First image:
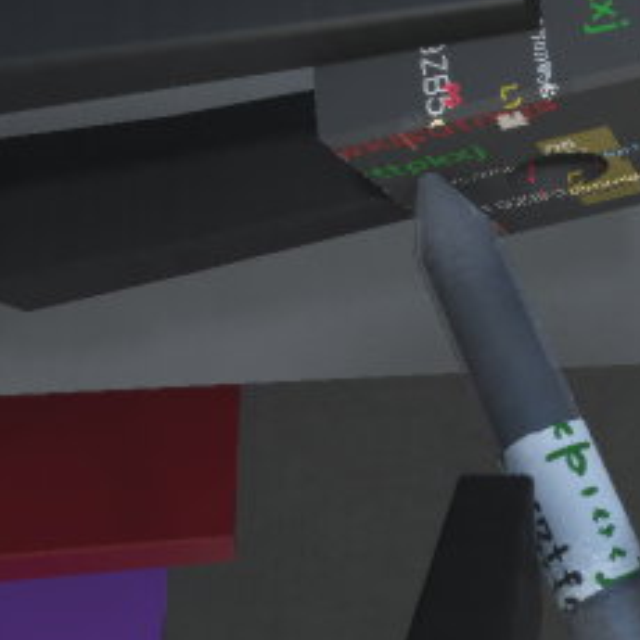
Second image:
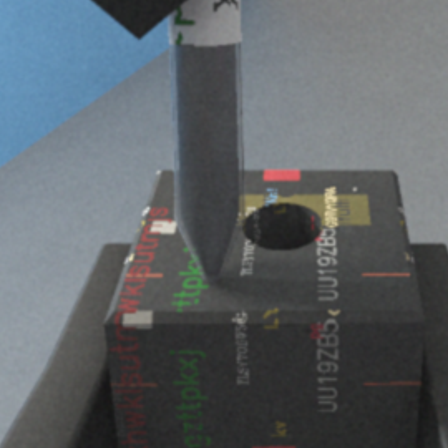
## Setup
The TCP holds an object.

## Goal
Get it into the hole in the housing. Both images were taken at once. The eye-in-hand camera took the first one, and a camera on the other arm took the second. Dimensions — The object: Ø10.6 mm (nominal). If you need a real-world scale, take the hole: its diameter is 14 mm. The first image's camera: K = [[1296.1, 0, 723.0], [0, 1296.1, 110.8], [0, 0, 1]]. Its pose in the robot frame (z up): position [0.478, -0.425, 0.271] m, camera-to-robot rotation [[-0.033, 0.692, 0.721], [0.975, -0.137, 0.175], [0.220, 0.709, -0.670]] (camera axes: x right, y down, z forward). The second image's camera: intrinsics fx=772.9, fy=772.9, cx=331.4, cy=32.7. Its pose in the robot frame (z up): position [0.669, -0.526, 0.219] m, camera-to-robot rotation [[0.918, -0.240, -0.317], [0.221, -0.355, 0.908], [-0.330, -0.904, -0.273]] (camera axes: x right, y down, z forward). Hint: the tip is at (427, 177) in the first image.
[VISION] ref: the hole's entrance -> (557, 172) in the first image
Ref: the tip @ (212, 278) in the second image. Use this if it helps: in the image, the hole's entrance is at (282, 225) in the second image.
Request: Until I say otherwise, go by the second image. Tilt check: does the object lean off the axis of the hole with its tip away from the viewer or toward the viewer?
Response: Toward

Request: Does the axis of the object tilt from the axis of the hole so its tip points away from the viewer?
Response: No

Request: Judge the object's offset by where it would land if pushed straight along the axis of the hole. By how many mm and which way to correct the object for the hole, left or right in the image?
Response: 12 mm right

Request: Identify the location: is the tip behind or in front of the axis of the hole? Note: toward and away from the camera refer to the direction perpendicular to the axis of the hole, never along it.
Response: In front

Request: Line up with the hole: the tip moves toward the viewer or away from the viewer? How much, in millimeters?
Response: 13 mm away
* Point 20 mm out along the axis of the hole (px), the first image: (580, 316)
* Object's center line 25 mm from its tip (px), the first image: (501, 350)
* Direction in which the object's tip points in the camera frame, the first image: [-0.45, -0.80, 0.39]
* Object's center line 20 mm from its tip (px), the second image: (208, 152)
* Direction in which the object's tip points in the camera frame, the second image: [0.01, 0.99, 0.10]
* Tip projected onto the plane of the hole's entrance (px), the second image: (212, 281)
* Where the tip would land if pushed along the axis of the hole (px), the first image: (426, 173)

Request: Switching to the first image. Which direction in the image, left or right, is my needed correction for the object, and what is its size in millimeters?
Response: Right, 17 mm
